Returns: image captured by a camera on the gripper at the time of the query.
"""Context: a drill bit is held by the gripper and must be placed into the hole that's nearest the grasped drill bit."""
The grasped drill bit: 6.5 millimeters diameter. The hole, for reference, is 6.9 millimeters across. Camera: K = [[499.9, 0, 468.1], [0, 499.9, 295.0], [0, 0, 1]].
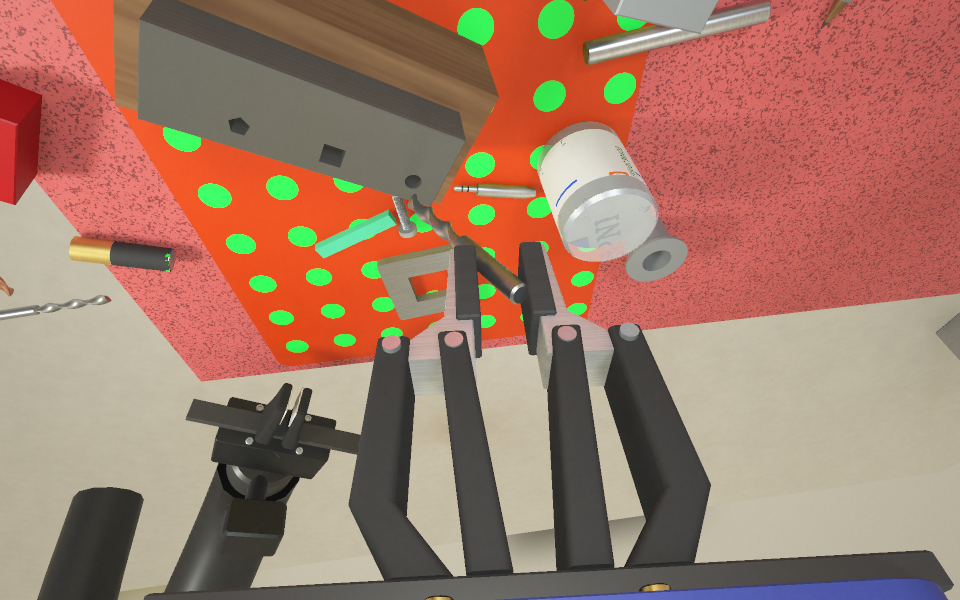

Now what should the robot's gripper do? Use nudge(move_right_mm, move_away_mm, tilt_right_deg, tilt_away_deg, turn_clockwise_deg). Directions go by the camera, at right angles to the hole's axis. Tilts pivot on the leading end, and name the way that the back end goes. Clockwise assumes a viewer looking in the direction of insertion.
nudge(1.1, -2.0, -19, 18, 0)
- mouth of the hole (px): [413, 181]
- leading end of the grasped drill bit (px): [412, 201]
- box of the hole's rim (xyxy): [404, 174, 421, 188]
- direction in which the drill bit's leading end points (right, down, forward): [-0.45, -0.46, 0.77]
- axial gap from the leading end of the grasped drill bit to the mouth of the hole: 9.8 mm
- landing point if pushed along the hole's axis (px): [410, 185]
